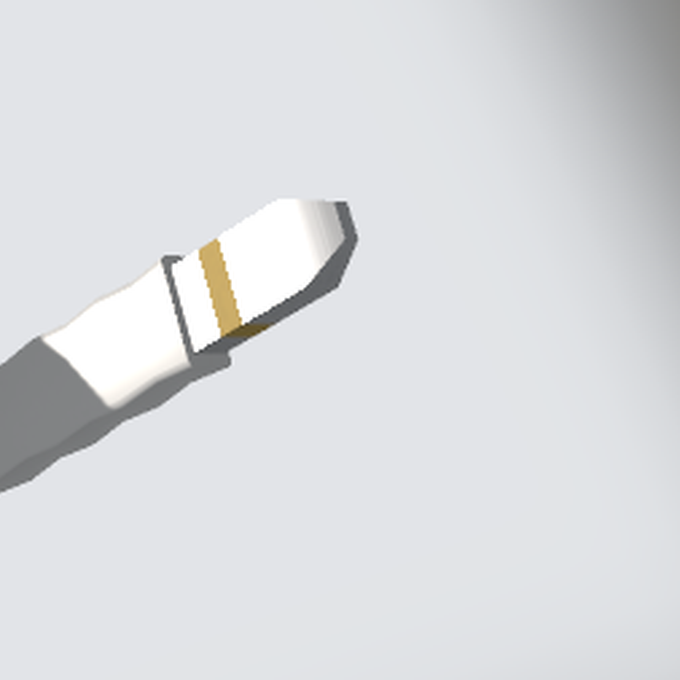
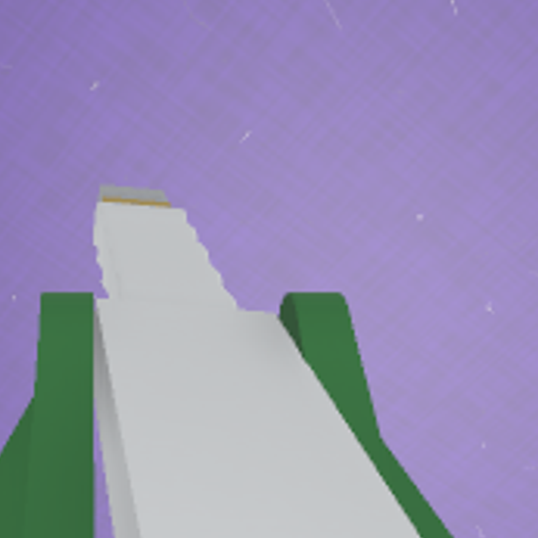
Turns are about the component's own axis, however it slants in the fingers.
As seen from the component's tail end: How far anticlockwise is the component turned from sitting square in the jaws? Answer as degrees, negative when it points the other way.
-6
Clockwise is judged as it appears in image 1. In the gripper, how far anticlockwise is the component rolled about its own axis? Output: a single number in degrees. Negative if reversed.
6
